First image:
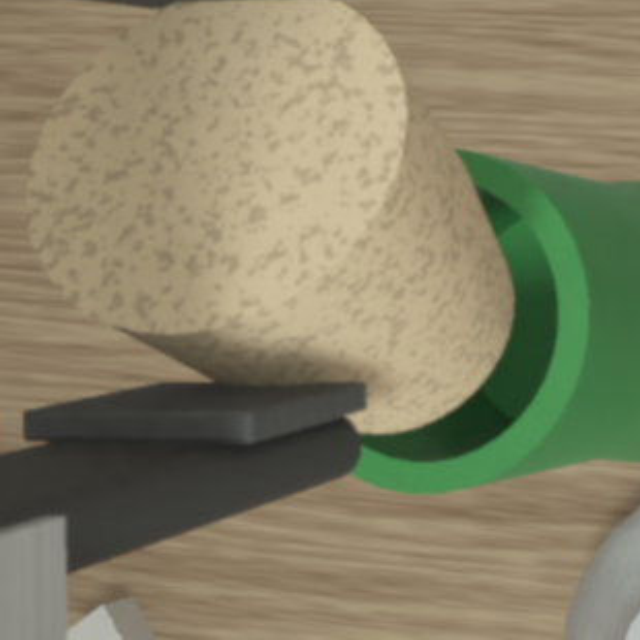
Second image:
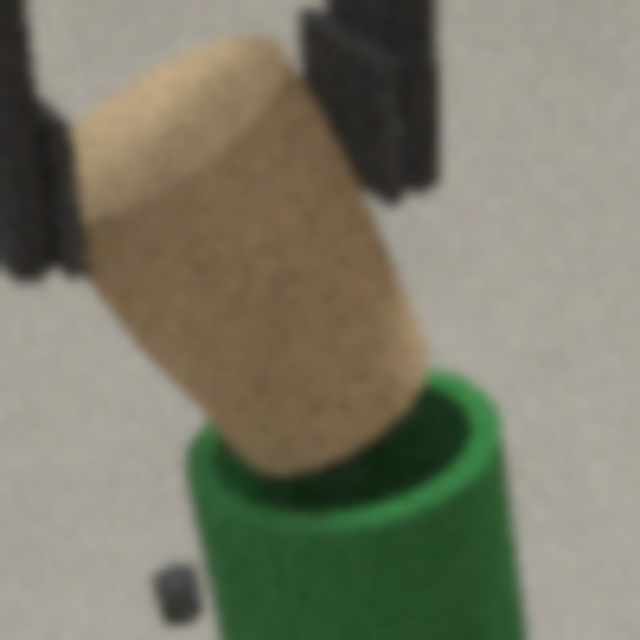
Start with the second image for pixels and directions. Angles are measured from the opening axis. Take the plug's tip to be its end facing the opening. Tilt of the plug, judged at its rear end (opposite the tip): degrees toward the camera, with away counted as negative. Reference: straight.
2.7°

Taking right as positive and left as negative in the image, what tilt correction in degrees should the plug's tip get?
-20.7°

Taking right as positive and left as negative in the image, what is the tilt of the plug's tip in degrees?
20.7°
